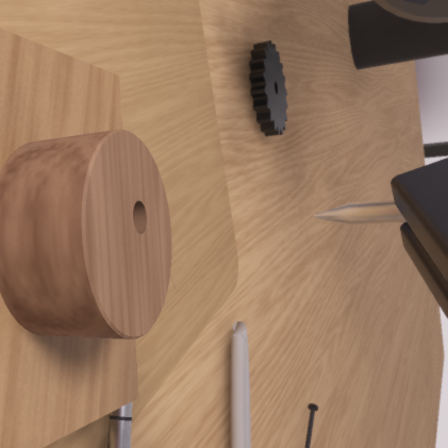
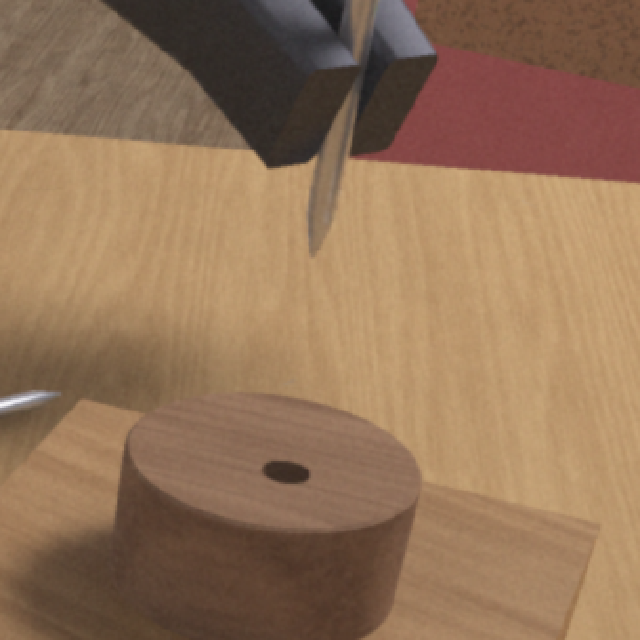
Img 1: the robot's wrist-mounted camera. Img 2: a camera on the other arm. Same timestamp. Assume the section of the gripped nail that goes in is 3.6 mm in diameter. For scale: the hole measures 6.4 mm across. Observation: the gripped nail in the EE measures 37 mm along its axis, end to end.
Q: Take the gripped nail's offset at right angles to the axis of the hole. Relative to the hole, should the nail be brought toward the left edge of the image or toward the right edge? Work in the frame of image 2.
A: It should be brought toward the right edge.

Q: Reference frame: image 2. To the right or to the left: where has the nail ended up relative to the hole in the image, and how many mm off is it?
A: To the left, 2 mm

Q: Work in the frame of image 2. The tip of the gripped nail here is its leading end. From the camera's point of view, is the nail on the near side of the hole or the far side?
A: The near side.

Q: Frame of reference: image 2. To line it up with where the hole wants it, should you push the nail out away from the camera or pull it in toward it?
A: Push out
